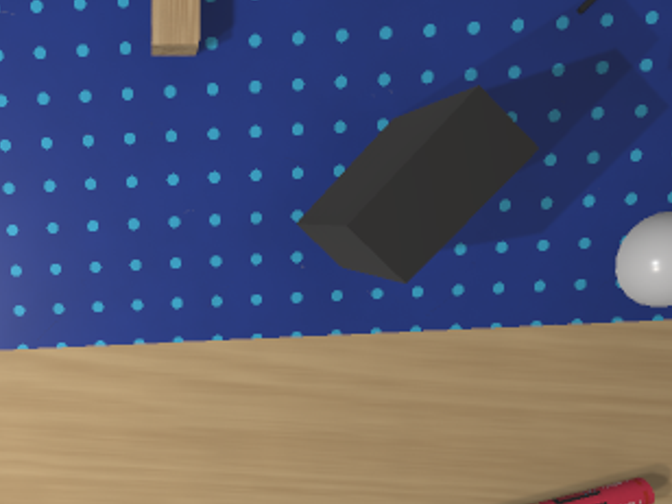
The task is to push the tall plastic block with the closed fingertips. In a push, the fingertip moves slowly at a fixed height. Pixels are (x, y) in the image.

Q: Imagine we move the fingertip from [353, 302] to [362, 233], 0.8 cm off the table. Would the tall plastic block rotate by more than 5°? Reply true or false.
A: true
